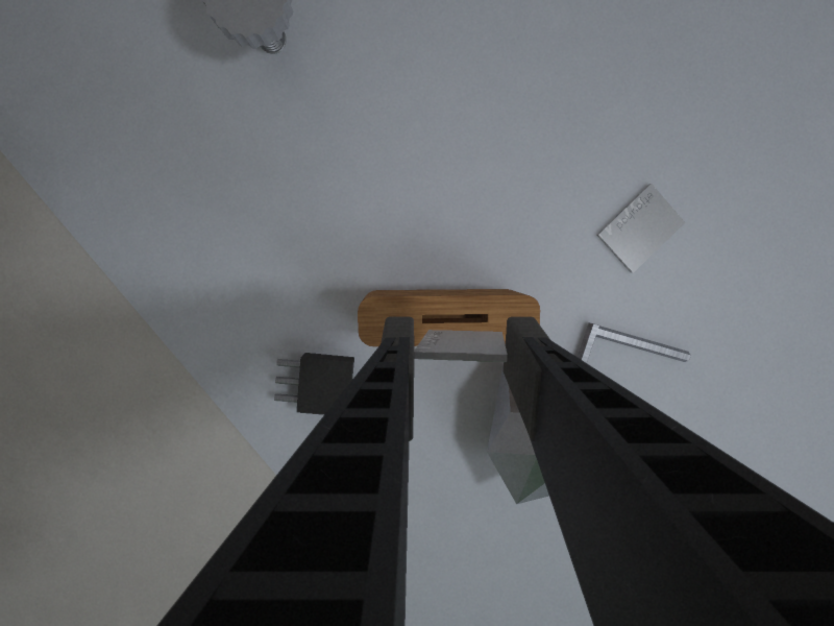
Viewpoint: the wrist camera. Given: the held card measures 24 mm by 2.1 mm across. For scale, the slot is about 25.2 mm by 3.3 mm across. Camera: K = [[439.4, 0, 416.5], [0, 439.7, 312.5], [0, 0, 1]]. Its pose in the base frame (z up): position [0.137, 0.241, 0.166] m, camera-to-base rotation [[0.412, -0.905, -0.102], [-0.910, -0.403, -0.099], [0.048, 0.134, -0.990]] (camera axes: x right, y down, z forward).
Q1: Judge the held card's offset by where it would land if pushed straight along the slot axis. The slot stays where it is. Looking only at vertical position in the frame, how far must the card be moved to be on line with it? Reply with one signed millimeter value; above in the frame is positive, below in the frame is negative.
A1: +1.3 mm
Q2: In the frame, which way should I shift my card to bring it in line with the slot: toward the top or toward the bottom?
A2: top
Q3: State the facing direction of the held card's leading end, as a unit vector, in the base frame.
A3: [0.09, -0.18, -0.98]
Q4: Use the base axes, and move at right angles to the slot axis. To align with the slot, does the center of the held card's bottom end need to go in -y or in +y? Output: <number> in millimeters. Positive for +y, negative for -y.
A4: 0.5
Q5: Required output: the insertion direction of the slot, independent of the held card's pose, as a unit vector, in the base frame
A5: [0.00, 0.00, -1.00]
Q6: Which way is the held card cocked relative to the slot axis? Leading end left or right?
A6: right
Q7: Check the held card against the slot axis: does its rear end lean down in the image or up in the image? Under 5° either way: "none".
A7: none
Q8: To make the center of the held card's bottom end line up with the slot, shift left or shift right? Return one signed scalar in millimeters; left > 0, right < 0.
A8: -0.1
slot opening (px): [455, 318]
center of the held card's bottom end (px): [465, 333]
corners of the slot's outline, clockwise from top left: [422, 314], [487, 314], [487, 322], [422, 323]
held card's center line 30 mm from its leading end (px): [460, 355]
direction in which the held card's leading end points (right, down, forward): [0.15, -0.14, 0.98]
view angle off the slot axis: 11°
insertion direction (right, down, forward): [-0.05, -0.13, 0.99]
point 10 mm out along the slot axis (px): [458, 322]
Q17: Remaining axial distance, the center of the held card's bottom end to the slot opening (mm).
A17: Unclear from nearly end-on: probably 22 to 40 mm. A look from the side would help.
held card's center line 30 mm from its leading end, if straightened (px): [482, 354]
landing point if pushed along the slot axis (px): [454, 322]
